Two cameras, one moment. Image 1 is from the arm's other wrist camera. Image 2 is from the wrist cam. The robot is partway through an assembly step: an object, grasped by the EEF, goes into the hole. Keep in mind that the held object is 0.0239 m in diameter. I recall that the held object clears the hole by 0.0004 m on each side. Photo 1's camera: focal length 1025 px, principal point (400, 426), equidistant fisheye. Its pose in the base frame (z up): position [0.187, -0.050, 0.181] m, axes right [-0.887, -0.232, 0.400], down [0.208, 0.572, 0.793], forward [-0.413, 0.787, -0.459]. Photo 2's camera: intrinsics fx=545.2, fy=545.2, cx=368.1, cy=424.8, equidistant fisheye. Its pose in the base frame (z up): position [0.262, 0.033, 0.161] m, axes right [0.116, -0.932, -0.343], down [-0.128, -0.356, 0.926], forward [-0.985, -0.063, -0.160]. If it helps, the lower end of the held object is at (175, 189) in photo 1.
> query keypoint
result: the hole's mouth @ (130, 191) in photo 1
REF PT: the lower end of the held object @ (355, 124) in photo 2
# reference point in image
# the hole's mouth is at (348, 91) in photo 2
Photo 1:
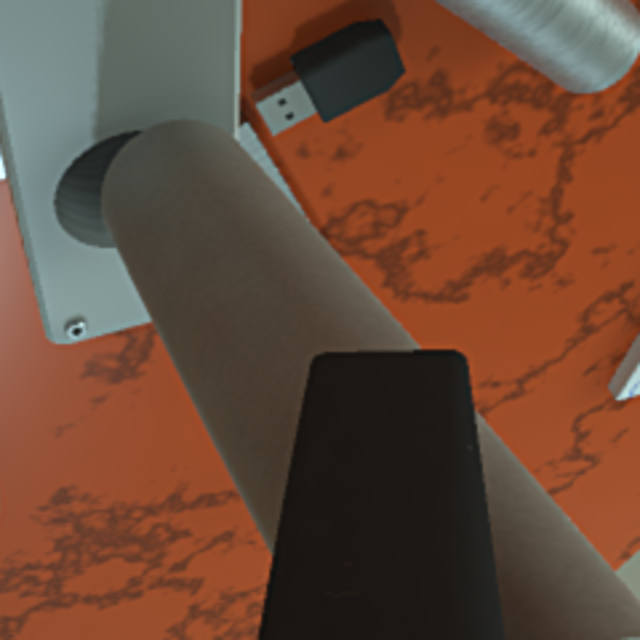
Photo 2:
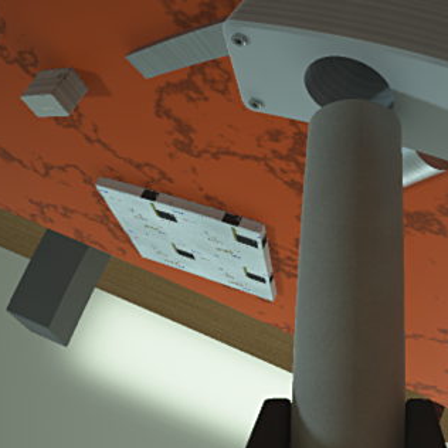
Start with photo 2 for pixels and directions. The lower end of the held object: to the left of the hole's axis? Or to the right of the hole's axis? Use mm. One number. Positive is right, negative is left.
5.7

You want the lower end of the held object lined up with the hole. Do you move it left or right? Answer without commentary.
left

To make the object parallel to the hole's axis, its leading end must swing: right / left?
right

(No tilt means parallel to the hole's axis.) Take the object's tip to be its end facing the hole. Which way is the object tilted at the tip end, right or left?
Left

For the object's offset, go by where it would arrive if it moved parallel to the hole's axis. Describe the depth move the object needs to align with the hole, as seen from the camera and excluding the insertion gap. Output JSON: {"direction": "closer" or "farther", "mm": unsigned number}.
{"direction": "closer", "mm": 4.2}

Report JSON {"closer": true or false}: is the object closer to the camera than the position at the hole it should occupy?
{"closer": false}
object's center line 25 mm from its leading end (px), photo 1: (222, 260)
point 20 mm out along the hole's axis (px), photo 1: (163, 282)
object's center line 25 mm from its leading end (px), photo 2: (352, 202)
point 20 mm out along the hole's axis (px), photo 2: (318, 145)
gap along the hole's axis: 5.8 mm
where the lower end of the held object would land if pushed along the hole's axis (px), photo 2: (363, 109)
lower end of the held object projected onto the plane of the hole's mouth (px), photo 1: (165, 165)

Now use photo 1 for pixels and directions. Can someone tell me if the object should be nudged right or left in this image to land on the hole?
It should be nudged left.
